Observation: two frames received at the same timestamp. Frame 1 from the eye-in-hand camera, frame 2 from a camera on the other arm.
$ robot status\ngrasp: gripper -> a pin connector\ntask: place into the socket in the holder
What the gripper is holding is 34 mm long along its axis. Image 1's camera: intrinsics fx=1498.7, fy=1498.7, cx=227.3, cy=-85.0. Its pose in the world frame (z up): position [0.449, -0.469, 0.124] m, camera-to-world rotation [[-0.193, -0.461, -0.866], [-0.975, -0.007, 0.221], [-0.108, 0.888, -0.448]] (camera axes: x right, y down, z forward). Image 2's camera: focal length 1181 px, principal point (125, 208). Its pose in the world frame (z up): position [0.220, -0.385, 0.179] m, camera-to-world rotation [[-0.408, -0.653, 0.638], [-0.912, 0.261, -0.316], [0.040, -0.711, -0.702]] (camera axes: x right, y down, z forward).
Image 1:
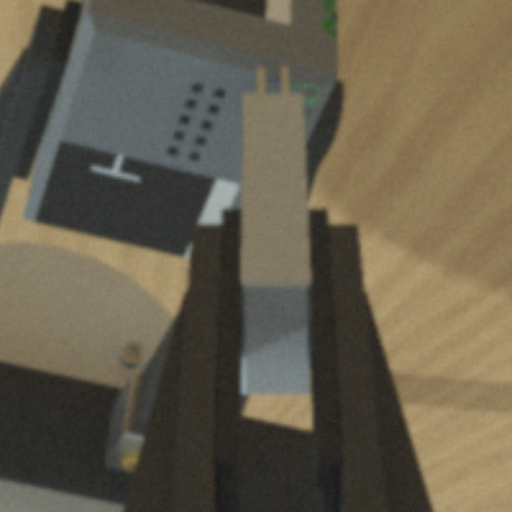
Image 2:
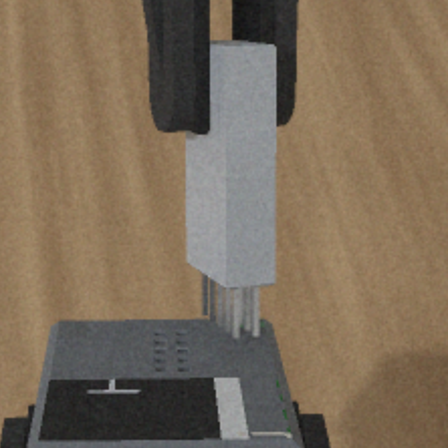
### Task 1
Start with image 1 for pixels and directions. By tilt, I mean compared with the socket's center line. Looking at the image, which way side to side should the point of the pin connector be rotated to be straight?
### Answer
Right
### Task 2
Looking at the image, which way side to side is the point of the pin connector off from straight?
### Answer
Left
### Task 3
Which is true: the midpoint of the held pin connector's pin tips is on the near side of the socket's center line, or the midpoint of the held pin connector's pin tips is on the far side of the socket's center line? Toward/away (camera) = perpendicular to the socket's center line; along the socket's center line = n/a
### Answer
near side
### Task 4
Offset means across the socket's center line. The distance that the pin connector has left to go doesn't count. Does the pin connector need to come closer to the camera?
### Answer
No.
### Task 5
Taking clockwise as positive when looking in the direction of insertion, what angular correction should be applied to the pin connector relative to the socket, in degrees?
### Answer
17°
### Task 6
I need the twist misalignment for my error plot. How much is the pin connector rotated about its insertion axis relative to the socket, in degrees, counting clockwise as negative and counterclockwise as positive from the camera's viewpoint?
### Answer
17°
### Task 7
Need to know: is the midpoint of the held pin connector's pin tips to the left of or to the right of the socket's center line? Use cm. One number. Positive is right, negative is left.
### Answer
0.82
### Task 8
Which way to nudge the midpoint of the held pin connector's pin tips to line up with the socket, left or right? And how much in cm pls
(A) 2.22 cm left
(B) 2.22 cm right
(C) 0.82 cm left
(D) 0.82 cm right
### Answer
C
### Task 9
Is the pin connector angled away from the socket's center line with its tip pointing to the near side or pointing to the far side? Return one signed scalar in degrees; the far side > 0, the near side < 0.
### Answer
6
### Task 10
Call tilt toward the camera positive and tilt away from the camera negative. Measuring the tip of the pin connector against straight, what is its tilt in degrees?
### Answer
-6°
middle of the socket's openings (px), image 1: (196, 123)
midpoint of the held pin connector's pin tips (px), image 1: (272, 108)
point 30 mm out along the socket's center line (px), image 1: (175, 345)
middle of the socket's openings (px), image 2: (171, 350)
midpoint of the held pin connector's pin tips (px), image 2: (229, 324)
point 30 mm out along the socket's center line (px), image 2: (168, 100)
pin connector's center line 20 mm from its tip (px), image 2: (228, 162)
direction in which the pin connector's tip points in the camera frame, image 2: [0.02, 0.98, 0.19]
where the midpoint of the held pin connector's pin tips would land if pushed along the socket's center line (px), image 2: (229, 330)
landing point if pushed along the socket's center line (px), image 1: (273, 103)
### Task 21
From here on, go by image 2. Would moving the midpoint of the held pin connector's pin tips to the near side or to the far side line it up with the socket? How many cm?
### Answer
near side, 0.59 cm
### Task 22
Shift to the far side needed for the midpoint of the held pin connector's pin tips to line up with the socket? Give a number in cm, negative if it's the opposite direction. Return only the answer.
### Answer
-0.59
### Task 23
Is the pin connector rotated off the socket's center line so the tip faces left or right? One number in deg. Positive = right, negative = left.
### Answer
0
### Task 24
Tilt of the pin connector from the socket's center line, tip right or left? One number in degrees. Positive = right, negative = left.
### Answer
0
